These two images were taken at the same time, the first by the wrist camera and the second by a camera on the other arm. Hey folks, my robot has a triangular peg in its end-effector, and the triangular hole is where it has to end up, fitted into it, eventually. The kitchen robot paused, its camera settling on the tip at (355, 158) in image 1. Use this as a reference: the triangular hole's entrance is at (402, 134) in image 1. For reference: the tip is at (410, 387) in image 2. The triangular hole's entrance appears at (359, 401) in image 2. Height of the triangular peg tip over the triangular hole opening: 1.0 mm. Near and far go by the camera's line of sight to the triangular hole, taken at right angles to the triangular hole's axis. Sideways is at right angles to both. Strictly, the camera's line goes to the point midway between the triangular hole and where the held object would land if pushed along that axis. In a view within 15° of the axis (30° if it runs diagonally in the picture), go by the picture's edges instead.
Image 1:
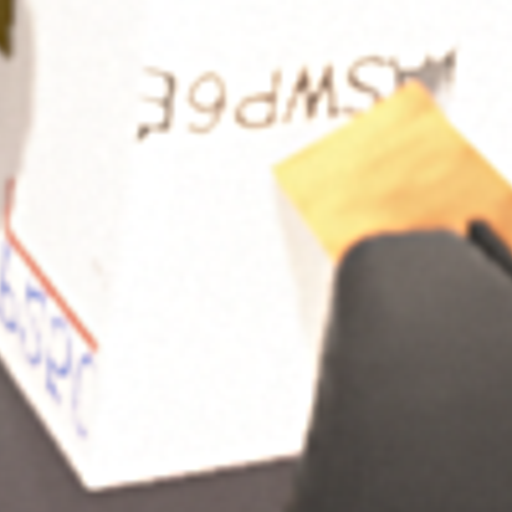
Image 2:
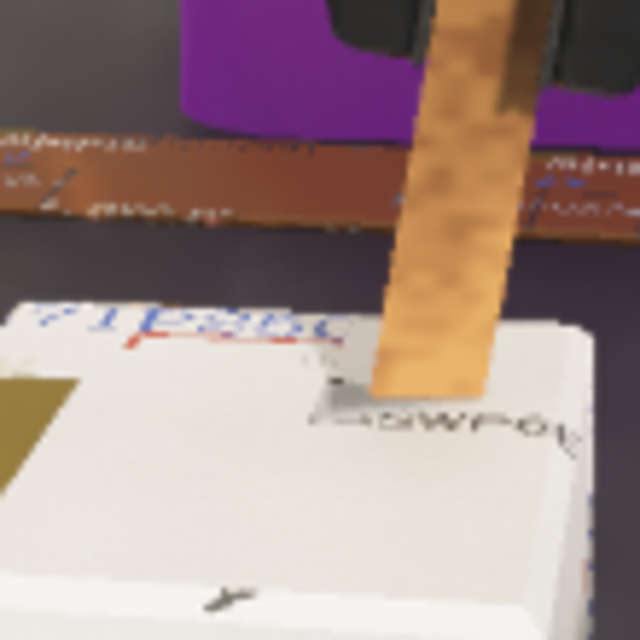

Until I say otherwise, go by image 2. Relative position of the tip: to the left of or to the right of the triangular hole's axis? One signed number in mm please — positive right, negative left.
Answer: 3.4

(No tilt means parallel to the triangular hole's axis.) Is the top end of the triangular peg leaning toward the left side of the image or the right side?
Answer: Right side

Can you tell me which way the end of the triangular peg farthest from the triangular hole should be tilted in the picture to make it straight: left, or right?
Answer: Left
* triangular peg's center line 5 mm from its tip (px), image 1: (390, 202)
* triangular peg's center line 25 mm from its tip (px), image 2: (475, 21)
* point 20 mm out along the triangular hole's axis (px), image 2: (357, 108)
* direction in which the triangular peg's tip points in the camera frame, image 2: [-0.15, 0.97, 0.18]
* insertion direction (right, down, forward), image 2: [0.02, 0.98, 0.18]
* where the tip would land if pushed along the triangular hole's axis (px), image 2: (410, 401)
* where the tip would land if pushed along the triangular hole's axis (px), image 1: (345, 151)
